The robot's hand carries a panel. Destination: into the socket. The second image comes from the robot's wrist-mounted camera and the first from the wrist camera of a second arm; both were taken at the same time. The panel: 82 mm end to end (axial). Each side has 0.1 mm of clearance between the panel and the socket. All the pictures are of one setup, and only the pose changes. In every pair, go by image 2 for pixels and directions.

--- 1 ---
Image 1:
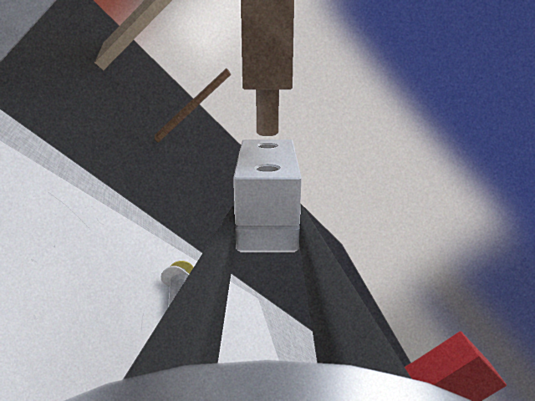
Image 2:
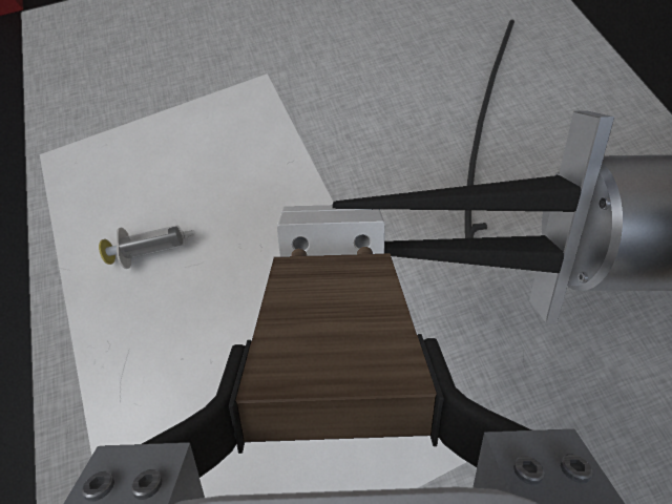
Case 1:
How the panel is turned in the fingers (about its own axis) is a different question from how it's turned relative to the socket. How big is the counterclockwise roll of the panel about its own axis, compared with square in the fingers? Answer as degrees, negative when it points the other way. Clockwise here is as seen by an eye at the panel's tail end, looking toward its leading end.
0

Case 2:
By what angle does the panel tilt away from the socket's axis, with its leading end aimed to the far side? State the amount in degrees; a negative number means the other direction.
0

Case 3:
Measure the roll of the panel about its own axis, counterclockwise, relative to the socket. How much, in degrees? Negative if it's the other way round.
0
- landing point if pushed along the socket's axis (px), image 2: [331, 243]

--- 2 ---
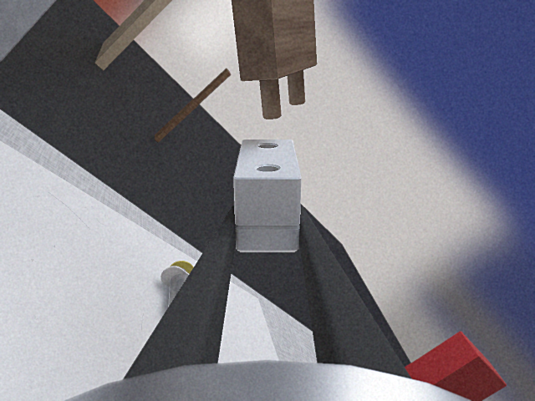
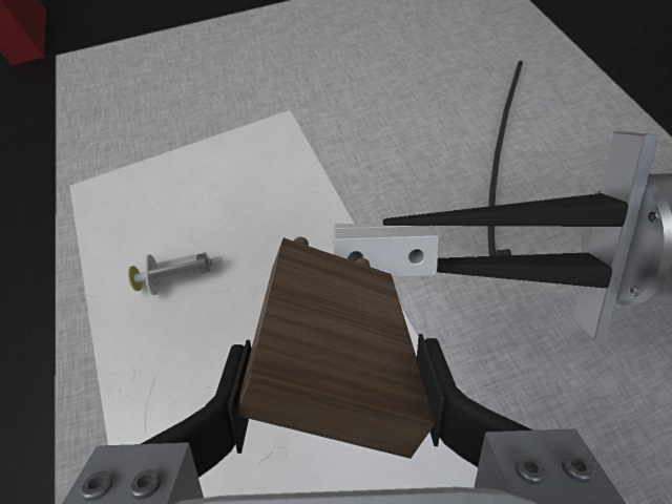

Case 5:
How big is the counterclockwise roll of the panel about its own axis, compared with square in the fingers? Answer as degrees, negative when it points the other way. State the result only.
-23

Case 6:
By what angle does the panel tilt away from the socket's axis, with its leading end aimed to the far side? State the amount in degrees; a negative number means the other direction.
-5

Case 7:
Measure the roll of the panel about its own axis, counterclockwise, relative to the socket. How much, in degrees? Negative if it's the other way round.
-23
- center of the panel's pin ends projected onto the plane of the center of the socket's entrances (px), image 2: [331, 245]

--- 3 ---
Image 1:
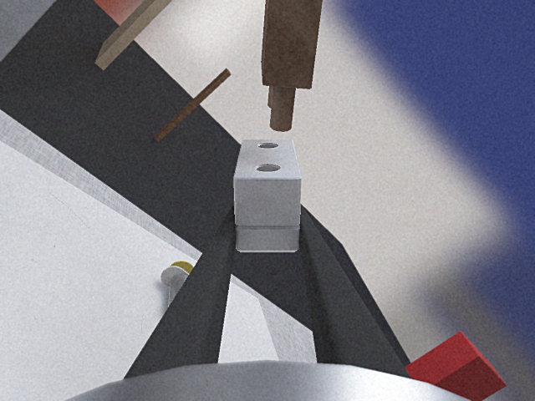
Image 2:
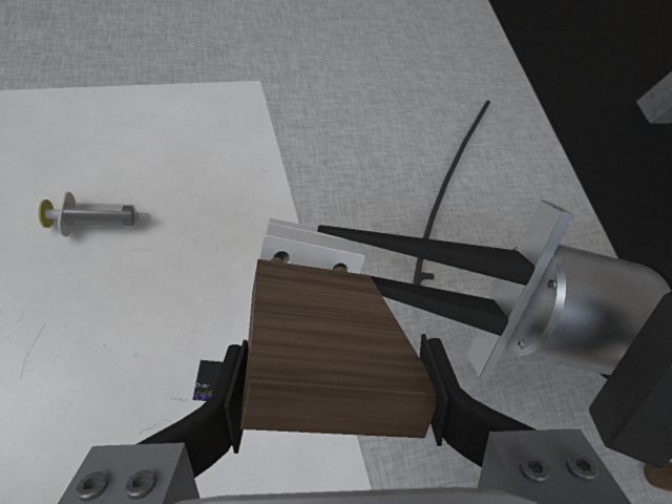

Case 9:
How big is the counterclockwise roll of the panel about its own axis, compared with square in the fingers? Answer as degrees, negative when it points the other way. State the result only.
-14

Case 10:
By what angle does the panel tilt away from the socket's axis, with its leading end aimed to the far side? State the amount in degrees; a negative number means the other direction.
+4

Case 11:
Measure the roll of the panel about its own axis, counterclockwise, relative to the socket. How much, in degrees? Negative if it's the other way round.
+1
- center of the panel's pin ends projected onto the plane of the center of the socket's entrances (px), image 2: [308, 256]

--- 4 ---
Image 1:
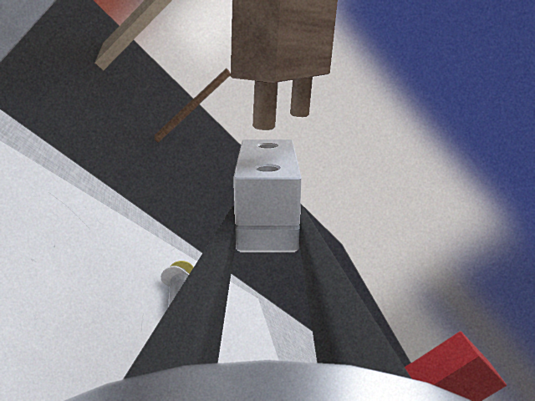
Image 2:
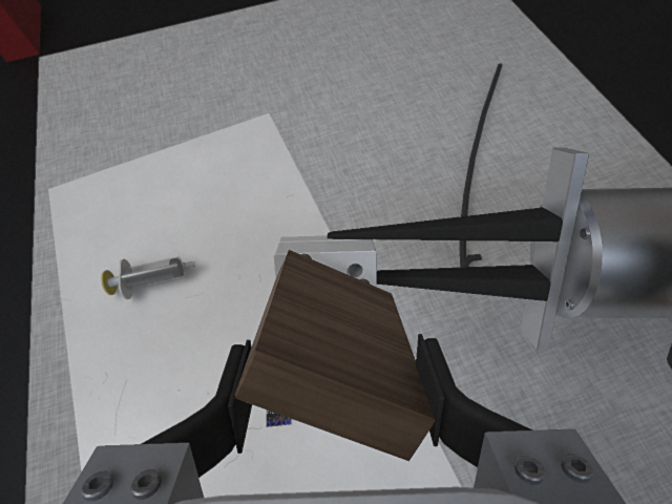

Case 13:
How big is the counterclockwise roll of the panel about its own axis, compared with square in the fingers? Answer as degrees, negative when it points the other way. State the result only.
-26

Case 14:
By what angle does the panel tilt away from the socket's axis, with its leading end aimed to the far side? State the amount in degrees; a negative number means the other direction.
+3

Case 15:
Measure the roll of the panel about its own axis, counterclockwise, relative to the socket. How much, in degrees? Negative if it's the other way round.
-26
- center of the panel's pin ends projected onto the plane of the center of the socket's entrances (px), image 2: [333, 261]

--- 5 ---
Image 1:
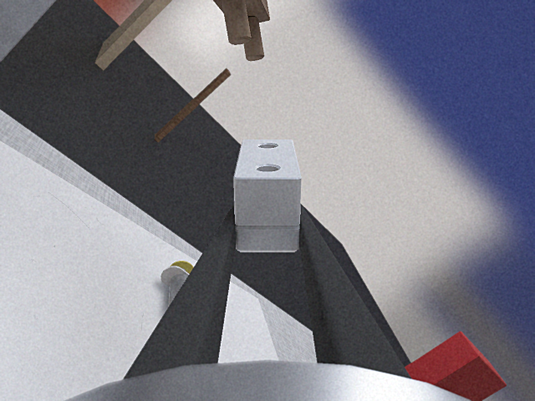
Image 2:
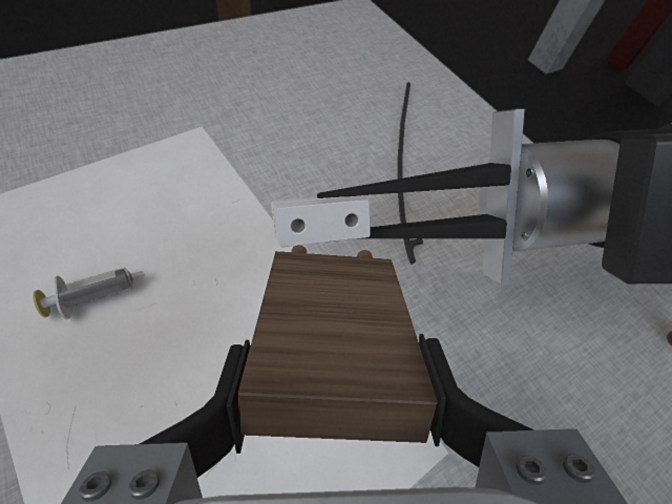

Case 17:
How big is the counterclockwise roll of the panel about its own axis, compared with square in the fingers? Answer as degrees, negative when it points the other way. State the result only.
-6

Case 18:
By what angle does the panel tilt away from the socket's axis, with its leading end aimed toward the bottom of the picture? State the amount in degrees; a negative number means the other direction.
-10

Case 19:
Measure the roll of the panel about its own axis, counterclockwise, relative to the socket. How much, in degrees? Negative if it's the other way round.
-6
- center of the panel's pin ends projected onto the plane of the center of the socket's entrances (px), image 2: [315, 236]
